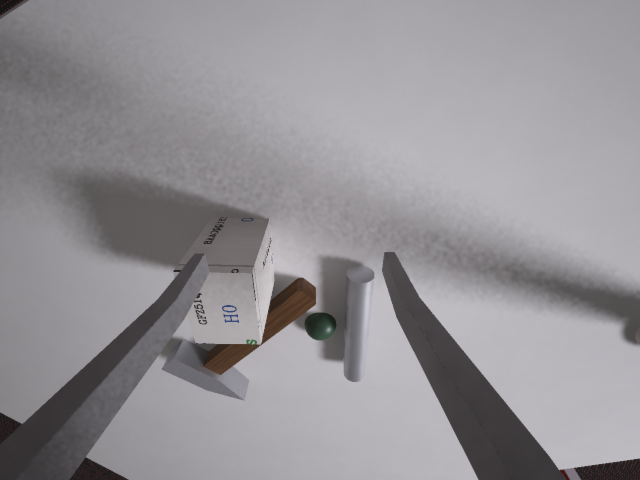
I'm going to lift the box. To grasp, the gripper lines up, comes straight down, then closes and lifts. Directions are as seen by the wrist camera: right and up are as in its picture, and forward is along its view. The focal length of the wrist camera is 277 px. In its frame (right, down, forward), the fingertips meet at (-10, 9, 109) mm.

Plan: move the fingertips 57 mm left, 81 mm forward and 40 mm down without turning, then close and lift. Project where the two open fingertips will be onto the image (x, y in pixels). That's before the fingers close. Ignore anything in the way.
(173, 310) and (273, 310)

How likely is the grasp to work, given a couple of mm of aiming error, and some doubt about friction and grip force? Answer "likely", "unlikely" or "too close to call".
too close to call

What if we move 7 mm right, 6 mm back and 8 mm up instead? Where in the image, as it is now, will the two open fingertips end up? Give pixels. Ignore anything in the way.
(218, 243) and (403, 241)

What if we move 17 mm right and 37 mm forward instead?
(268, 257) and (398, 256)
